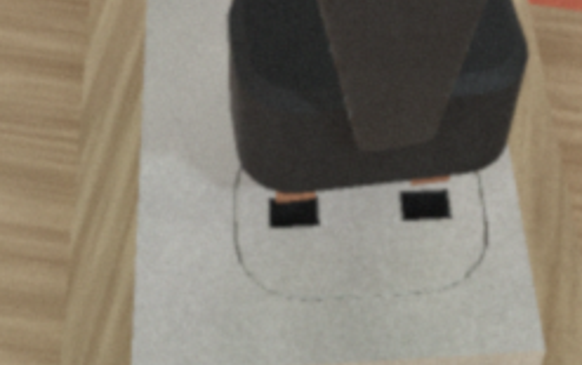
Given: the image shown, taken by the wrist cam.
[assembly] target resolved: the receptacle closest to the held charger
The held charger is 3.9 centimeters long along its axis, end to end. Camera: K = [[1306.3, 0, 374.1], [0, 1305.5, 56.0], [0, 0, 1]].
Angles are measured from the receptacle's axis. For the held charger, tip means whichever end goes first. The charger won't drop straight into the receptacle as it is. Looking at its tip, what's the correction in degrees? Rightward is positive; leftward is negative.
+3°
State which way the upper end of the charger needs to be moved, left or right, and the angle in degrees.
Left, 3 degrees
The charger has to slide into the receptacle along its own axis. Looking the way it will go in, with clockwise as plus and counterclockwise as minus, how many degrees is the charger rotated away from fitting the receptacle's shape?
-6°
